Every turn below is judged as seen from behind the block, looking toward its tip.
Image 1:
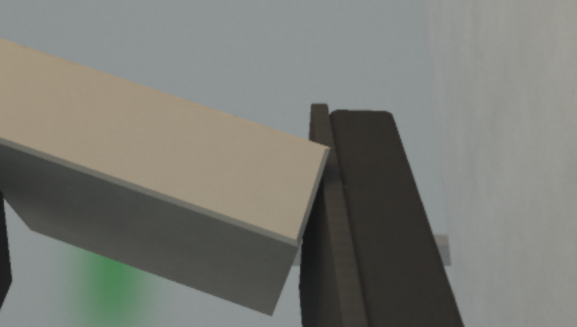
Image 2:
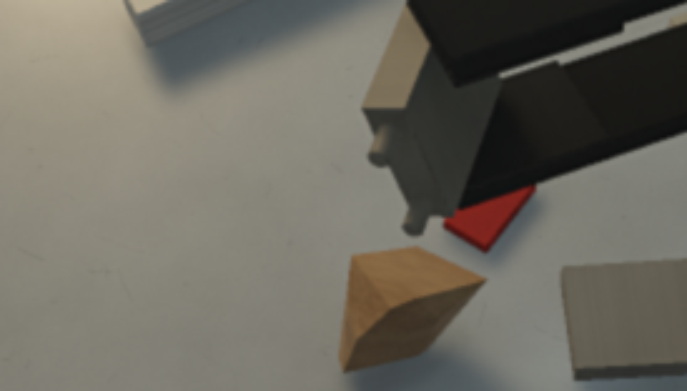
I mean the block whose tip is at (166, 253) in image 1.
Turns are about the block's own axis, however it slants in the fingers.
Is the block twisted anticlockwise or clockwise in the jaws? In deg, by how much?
18 deg clockwise

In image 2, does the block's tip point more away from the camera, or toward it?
Toward

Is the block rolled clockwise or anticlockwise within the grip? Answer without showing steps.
Clockwise
